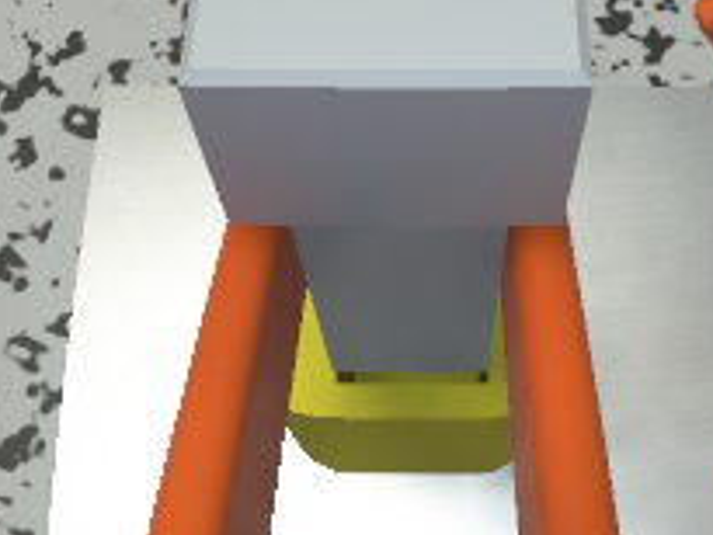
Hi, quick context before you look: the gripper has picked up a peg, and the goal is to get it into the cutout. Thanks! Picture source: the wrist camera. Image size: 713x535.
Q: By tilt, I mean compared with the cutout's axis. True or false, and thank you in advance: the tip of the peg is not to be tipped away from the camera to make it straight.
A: False
